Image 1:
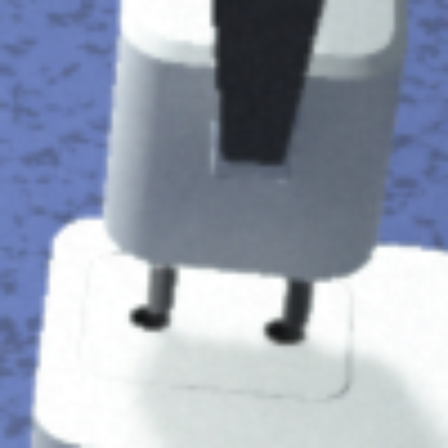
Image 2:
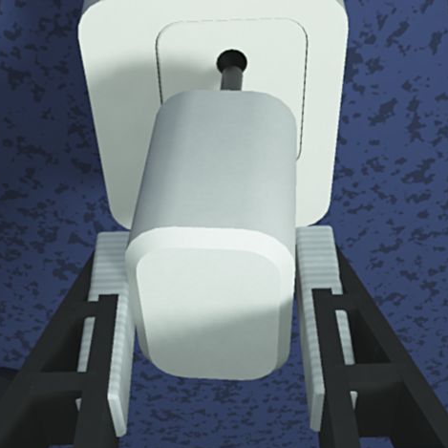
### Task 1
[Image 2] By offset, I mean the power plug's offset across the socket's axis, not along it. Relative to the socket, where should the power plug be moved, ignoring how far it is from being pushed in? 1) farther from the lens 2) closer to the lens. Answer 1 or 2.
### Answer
2
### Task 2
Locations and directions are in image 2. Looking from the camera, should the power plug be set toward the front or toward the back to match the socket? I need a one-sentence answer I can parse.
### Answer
It should be set toward the front.
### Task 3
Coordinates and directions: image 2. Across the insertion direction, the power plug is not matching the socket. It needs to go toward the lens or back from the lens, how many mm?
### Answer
Toward the lens, 1.3 mm.
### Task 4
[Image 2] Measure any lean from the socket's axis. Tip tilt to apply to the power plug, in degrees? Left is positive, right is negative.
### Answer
+5°
